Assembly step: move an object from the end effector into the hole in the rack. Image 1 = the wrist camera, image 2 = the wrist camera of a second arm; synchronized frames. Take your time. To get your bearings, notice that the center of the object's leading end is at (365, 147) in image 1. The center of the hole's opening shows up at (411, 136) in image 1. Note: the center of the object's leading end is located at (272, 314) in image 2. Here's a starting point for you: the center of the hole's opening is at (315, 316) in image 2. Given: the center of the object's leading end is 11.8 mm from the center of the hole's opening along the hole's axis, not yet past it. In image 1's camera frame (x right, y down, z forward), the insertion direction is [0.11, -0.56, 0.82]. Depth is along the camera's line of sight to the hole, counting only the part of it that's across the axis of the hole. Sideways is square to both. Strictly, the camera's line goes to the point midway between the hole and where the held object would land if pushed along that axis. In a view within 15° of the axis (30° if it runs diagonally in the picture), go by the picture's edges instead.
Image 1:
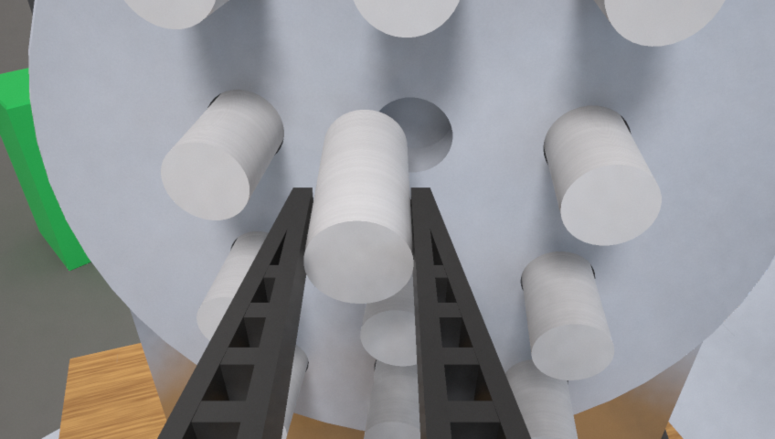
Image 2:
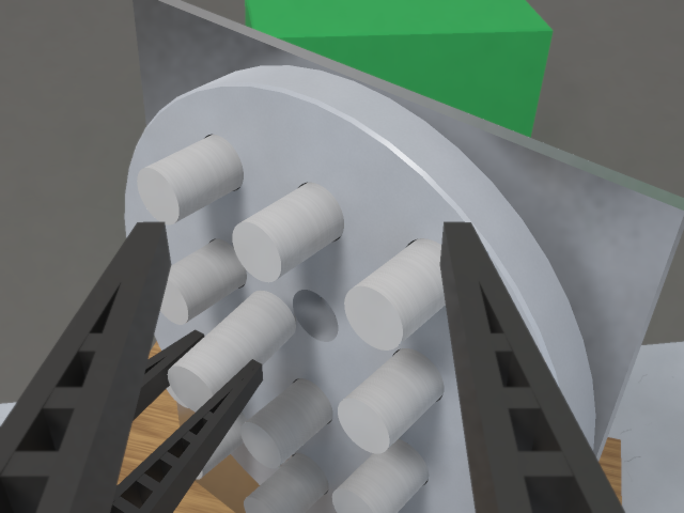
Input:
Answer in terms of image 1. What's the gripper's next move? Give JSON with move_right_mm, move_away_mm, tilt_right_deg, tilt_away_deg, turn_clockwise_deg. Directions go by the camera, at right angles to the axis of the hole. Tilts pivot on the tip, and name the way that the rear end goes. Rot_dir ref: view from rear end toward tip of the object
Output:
{"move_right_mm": 11.4, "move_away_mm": -0.5, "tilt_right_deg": -7, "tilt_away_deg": -2, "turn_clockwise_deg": 0}
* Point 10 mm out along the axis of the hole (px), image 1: (408, 152)
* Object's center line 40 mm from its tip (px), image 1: (359, 244)
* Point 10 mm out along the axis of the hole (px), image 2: (297, 329)
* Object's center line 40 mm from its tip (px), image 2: (203, 380)
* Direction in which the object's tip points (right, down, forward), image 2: [0.55, -0.54, 0.64]
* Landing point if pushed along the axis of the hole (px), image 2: (293, 299)
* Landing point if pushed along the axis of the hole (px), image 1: (371, 128)
